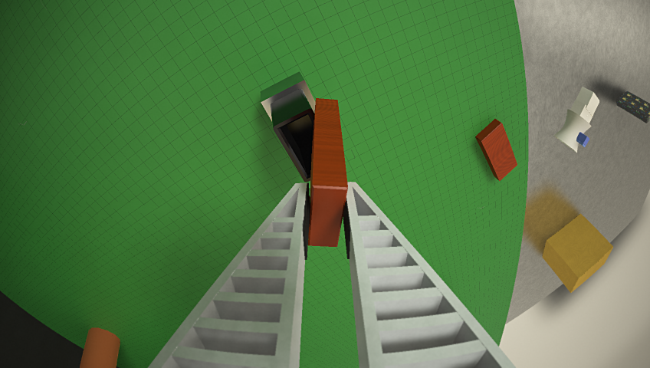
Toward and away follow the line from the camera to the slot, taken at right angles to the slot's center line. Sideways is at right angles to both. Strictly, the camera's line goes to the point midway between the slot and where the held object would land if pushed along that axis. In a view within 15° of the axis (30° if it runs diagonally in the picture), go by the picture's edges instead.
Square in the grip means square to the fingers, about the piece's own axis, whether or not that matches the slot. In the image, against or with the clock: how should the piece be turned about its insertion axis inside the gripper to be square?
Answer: against the clock
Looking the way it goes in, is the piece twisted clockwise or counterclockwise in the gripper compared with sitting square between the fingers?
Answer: It's twisted clockwise in the gripper.
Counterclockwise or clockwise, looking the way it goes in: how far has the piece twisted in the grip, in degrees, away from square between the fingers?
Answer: clockwise, 6 degrees
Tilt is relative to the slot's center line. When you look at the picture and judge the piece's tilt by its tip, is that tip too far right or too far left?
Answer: The tip is too far right.
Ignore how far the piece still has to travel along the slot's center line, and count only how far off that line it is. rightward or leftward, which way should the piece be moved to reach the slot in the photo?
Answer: leftward
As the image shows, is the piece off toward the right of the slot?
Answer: Yes
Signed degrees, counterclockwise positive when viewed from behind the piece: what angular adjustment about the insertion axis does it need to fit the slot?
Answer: +28
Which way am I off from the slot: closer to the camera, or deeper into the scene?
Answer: Closer to the camera.
